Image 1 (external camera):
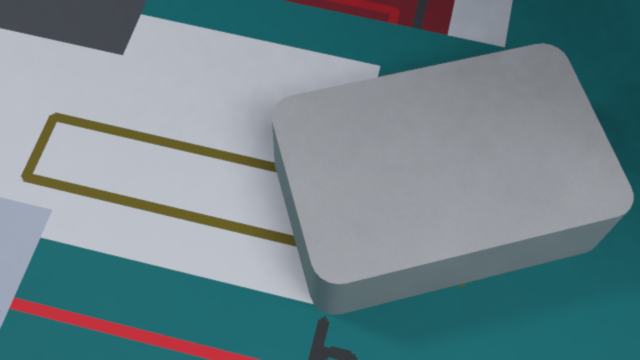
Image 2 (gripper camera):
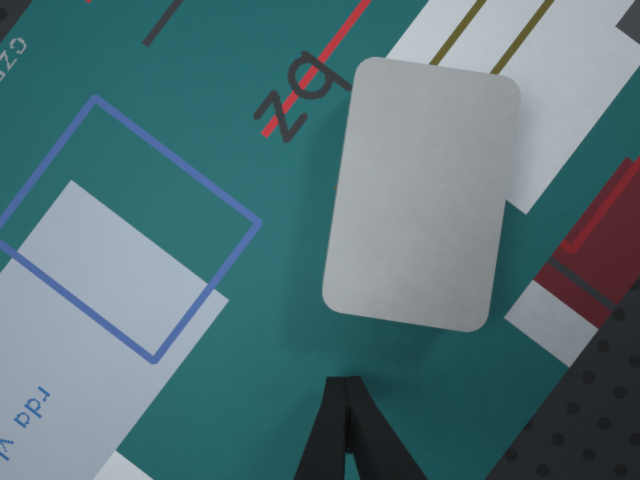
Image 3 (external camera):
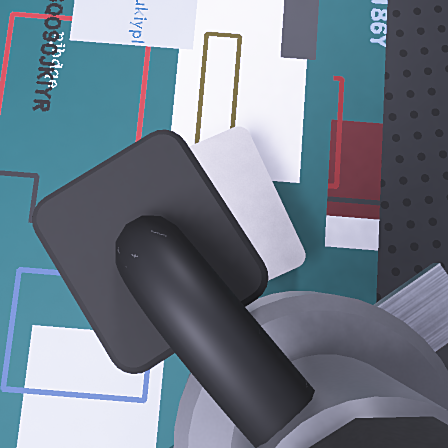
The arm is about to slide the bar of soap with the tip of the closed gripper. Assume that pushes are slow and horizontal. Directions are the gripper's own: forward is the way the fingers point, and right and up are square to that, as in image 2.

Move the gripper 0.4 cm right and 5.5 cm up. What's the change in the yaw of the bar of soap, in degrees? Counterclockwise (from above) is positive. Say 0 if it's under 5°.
-12

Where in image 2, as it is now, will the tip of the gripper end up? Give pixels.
[352, 251]

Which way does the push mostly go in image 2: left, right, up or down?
up

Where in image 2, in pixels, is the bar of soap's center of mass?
[412, 198]

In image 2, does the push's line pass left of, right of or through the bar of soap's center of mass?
Left of it
